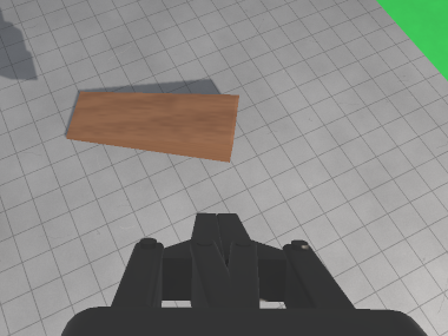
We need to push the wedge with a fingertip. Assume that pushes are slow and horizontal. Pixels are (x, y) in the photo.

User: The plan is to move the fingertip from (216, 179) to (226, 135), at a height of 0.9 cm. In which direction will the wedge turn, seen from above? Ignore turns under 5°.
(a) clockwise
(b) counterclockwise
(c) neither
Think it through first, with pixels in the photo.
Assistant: In the photo, it goes mostly up.
The center of mass is at (173, 123).
The push's line passes right of the center of mass.
Pushing up, right of the center of mass, turns it counterclockwise.
Answer: b
